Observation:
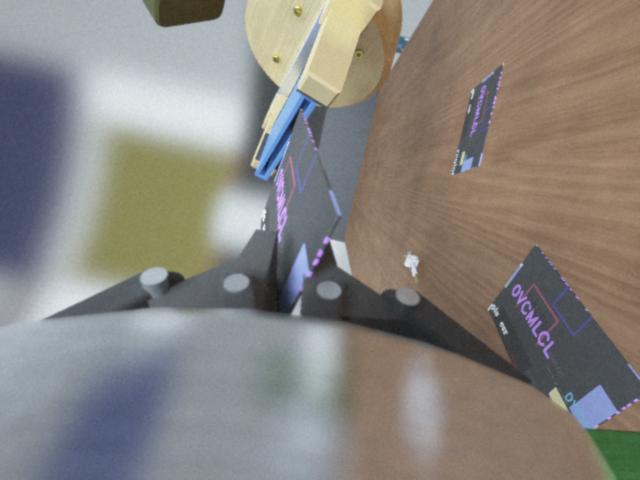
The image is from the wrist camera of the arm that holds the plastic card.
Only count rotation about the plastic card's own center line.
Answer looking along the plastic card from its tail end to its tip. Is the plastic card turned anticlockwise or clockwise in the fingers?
Clockwise

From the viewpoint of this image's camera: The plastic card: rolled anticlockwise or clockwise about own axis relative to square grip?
Clockwise
